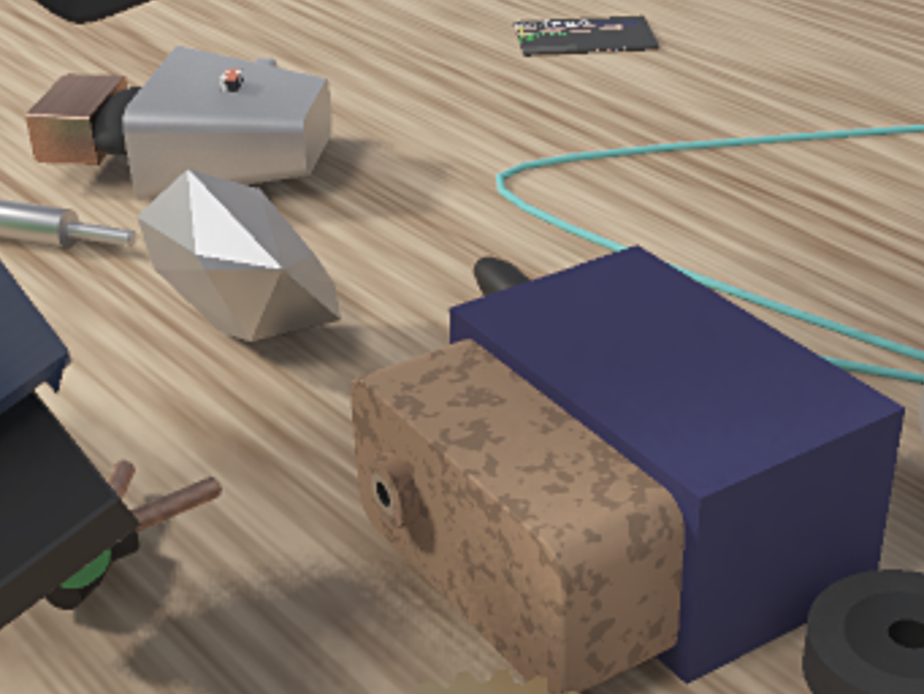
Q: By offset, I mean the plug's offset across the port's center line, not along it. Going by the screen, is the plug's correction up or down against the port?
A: The correction is down on the screen.
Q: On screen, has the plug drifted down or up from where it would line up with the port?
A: Up
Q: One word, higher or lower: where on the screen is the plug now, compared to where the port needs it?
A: higher
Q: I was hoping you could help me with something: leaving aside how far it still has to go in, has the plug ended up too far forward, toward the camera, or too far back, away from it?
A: back
